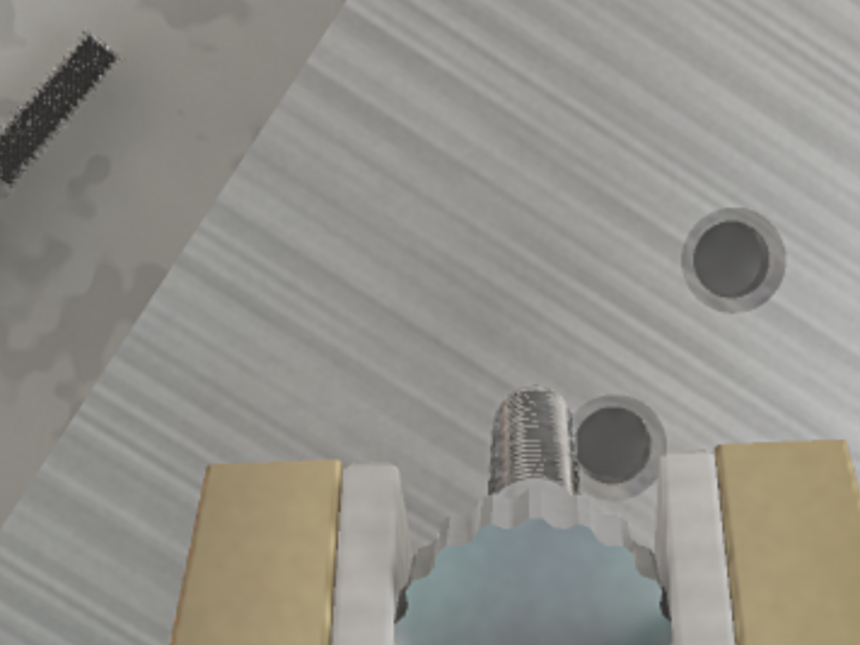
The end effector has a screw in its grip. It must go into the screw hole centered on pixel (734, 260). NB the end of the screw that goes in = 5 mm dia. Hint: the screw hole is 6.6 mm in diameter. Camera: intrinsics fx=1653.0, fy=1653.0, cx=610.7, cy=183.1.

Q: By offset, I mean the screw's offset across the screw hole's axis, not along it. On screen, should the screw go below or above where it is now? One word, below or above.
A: above
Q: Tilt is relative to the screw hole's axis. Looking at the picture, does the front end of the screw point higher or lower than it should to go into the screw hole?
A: higher
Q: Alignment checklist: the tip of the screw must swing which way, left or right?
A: left
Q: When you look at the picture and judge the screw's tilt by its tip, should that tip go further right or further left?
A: The tip should go further left.
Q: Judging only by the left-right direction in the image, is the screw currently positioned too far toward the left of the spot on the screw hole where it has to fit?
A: Yes
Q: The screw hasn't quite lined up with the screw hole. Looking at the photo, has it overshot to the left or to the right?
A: It has overshot to the left.
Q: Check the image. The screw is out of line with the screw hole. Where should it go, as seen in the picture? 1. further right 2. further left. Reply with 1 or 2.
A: 1
